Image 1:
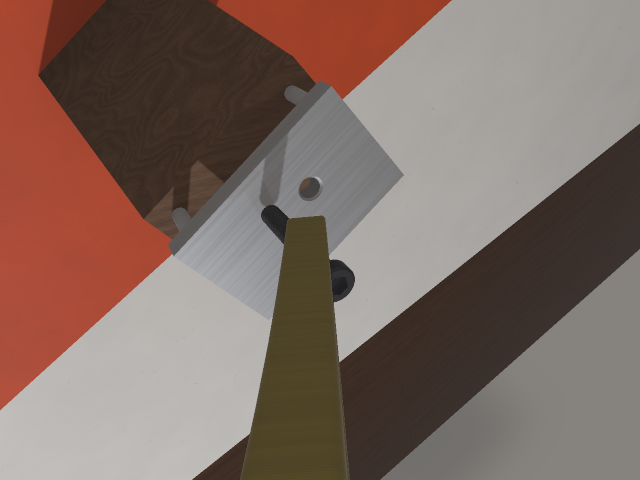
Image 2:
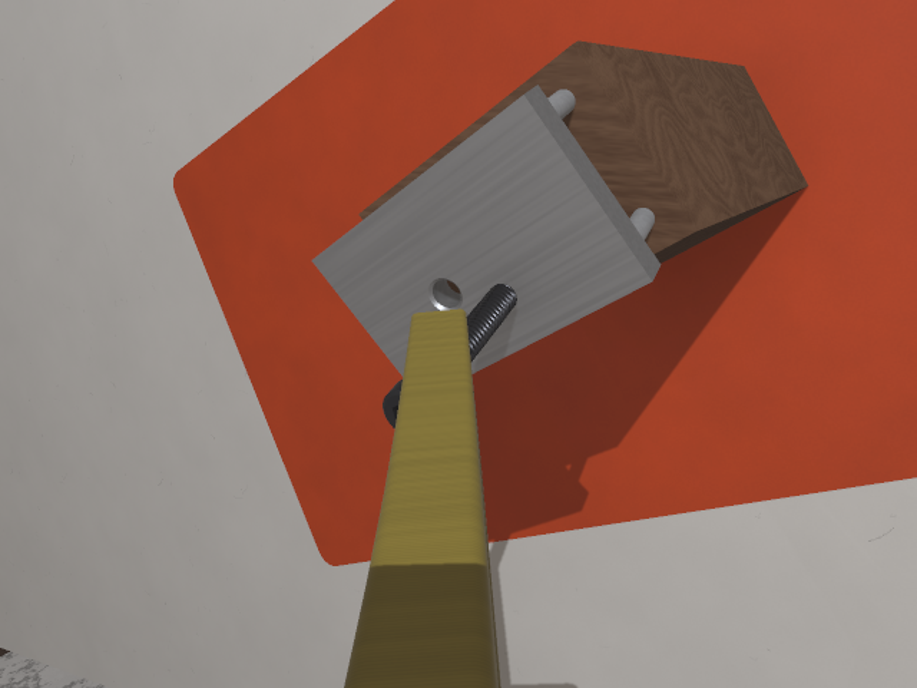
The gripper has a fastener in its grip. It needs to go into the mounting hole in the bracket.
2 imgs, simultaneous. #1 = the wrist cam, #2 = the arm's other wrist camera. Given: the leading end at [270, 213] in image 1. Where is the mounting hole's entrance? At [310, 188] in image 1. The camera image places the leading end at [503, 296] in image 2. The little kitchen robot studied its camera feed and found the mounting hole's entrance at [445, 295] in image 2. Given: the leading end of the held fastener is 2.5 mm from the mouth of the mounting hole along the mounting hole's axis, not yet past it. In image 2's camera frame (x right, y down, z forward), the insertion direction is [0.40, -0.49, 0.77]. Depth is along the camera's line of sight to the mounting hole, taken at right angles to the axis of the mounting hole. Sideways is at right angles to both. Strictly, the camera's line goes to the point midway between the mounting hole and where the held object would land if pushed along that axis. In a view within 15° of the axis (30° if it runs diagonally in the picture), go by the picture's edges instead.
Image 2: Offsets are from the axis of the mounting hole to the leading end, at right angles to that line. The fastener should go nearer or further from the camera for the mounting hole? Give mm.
Further, 11.5 mm.
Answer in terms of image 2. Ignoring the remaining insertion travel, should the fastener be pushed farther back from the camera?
Yes.
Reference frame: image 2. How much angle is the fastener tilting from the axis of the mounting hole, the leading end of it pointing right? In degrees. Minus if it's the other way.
0
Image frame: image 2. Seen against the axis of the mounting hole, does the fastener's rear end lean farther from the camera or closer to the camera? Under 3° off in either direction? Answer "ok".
ok
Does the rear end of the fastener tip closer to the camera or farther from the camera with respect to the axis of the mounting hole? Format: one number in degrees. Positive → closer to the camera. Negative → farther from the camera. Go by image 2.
0
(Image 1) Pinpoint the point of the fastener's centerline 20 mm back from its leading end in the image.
[298, 244]
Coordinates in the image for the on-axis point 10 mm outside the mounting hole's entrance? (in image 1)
[325, 201]
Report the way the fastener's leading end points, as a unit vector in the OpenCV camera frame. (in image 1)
[-0.44, -0.42, 0.79]
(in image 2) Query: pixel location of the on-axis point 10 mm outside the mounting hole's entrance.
[424, 317]
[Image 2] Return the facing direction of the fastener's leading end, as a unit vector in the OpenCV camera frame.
[0.40, -0.50, 0.77]
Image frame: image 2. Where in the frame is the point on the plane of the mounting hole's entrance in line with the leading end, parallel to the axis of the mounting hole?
[508, 290]
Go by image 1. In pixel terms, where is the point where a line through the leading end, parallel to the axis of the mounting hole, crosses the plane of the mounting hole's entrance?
[267, 210]
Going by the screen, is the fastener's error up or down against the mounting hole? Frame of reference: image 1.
The error is down on the screen.
